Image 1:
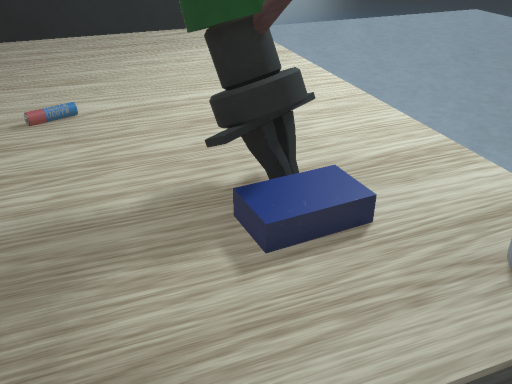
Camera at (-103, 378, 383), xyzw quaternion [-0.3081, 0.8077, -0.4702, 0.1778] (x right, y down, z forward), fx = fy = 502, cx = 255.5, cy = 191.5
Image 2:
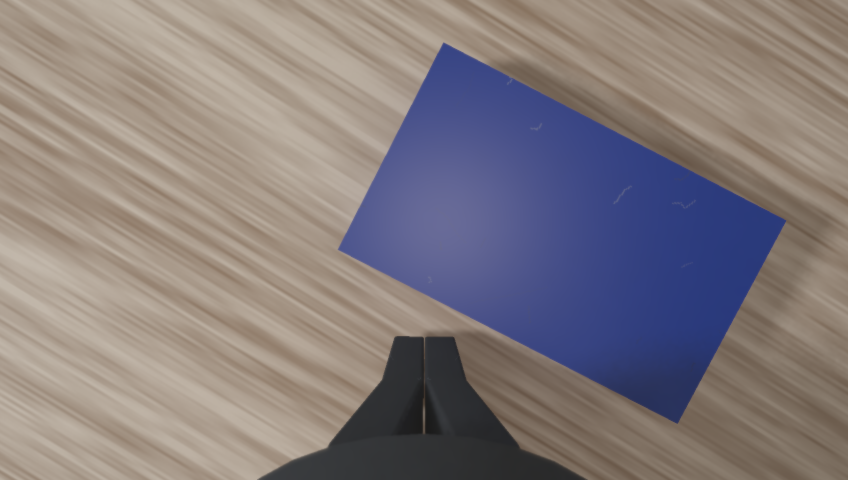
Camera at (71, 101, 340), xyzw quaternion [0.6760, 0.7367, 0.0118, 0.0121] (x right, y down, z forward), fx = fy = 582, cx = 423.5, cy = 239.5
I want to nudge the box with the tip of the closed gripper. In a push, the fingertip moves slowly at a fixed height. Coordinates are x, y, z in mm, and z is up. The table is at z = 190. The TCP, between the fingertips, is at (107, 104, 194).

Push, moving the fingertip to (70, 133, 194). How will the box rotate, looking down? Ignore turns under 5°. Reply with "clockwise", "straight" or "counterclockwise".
straight

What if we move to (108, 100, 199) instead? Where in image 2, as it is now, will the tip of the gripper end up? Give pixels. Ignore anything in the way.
(406, 371)

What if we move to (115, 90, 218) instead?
(353, 424)
